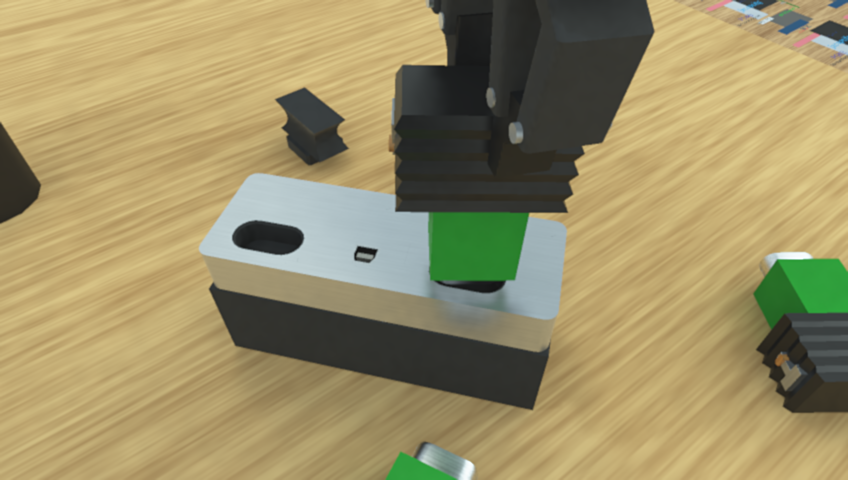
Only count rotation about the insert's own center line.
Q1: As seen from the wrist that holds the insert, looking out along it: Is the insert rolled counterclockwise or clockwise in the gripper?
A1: Clockwise
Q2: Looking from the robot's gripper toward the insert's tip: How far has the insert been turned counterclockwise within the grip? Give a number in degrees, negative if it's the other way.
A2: -14
